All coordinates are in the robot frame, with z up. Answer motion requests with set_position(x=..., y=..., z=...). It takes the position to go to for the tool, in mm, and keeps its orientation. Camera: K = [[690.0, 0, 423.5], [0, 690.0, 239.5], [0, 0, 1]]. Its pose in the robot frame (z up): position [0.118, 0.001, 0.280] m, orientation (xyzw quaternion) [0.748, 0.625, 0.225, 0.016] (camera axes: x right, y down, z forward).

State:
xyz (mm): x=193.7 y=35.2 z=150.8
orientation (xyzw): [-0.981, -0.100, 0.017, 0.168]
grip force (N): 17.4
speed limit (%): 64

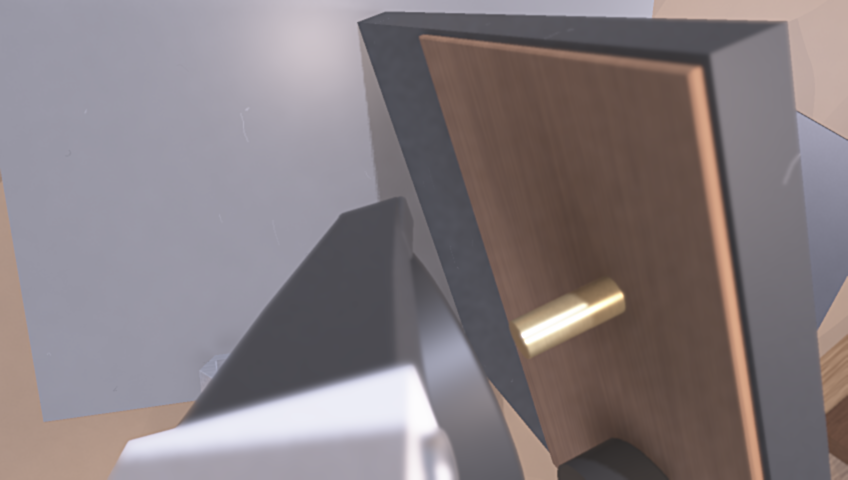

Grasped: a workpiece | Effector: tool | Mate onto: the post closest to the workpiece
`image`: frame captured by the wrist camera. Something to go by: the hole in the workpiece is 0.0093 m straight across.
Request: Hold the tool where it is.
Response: set_position(x=193.7, y=35.2, z=150.8)
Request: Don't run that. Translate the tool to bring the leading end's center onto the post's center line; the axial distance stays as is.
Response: set_position(x=193.7, y=35.2, z=150.8)
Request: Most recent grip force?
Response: 17.4 N
